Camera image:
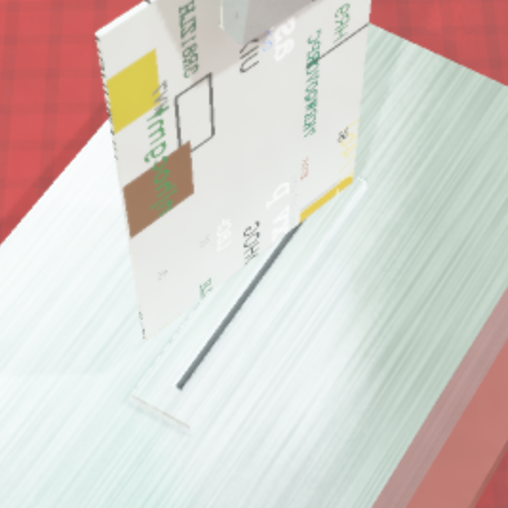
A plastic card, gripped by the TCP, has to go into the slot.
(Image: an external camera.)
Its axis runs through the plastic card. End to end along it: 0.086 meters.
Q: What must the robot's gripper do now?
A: Turn the plastic card 16 degrees counterclockwise, as seen from its back end. Then guide it straight in.
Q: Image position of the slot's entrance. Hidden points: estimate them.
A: (253, 282)
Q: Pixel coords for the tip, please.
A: (251, 257)
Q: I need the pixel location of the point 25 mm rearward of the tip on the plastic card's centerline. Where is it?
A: (250, 184)
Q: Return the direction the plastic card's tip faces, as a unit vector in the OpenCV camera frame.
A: [-0.07, 0.47, 0.88]
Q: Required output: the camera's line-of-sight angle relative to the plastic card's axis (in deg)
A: 32 degrees
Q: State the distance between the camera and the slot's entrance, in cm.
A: 28.2 cm
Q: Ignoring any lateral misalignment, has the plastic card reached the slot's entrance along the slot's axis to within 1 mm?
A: No
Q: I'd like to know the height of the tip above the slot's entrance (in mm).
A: 9 mm
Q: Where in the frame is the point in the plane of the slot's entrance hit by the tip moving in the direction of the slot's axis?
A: (253, 282)
